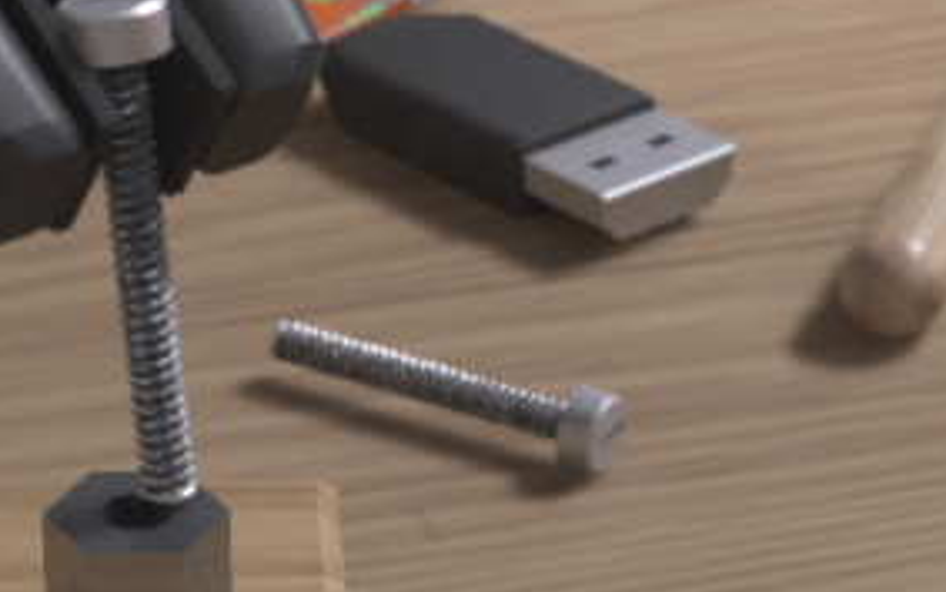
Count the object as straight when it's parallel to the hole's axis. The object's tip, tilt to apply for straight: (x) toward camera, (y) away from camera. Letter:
y
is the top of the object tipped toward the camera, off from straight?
no
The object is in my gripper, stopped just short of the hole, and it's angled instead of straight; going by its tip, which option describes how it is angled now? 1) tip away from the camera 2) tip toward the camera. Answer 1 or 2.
2
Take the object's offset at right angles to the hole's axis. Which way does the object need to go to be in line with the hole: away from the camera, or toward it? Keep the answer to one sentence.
It needs to go toward the camera.
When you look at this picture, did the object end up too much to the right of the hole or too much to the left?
right
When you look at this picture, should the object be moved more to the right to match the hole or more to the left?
left
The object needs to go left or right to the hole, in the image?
Left
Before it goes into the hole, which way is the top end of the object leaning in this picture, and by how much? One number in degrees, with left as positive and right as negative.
5.2°
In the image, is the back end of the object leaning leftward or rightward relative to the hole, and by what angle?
Leftward, 5.2°
